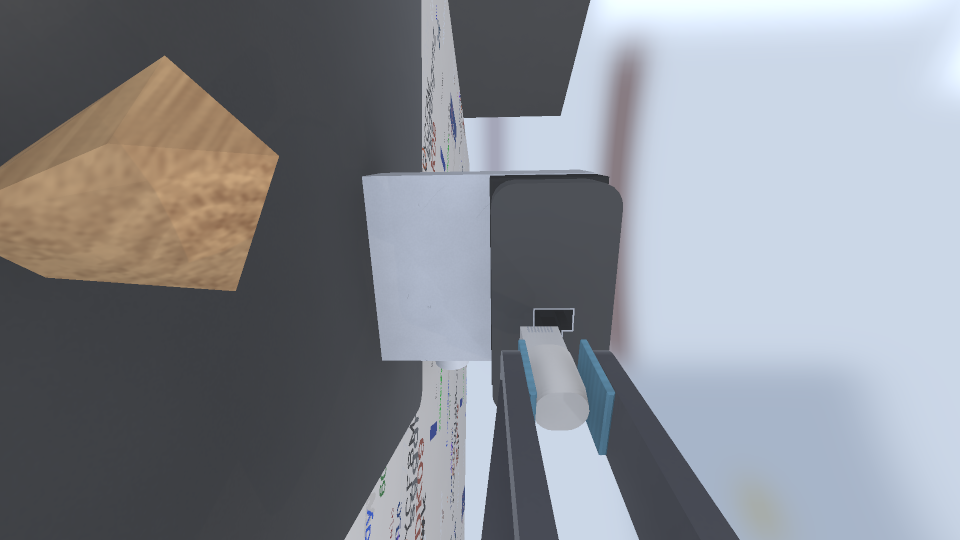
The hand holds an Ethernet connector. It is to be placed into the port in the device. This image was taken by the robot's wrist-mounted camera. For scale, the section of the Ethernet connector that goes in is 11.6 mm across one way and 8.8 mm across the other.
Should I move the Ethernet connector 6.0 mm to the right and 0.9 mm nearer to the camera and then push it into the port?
No. Tilt the Ethernet connector's tail end 2 degrees nearer to the camera, pivoting on its tip. Then make that move, and slide it straight in.
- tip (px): [538, 335]
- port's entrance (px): [553, 319]
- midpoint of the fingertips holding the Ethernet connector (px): [550, 366]
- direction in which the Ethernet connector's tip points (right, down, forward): [0.00, -0.33, 0.95]
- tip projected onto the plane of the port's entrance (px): [536, 327]
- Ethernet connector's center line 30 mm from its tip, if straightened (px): [552, 395]
